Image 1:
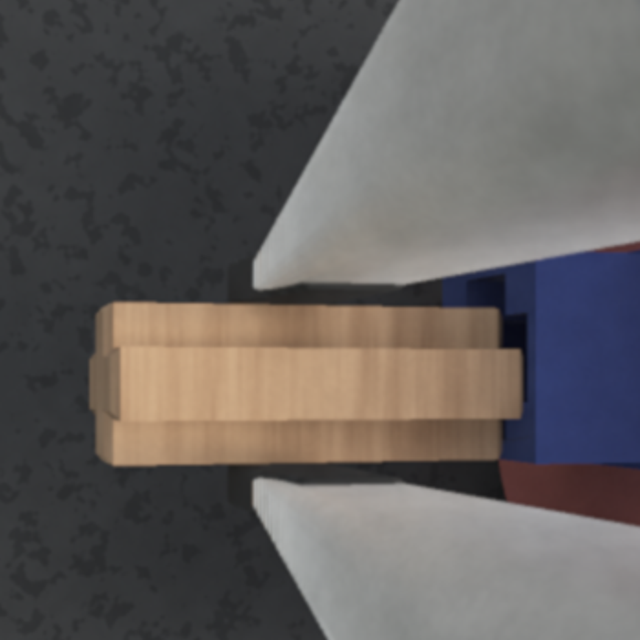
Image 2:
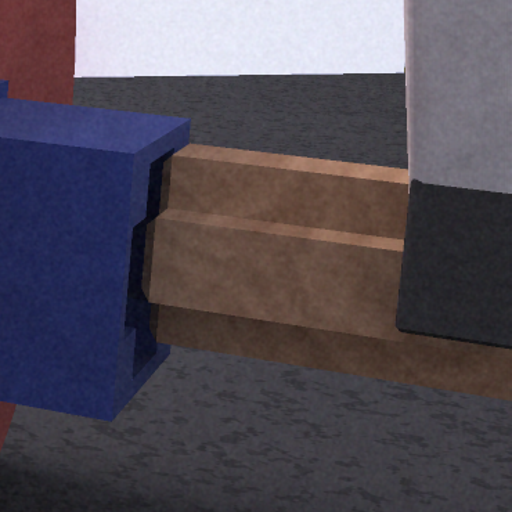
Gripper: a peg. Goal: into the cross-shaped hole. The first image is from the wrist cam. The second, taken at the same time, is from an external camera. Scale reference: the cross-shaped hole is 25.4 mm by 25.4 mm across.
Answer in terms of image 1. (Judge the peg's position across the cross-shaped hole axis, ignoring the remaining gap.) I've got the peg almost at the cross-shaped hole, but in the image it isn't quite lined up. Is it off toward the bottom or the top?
bottom

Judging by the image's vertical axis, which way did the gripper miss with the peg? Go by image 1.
Down

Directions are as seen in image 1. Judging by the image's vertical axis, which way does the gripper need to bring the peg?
Up

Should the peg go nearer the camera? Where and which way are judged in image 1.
No

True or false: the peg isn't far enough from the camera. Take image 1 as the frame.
True

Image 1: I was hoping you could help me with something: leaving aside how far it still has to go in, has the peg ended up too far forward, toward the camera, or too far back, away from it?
forward
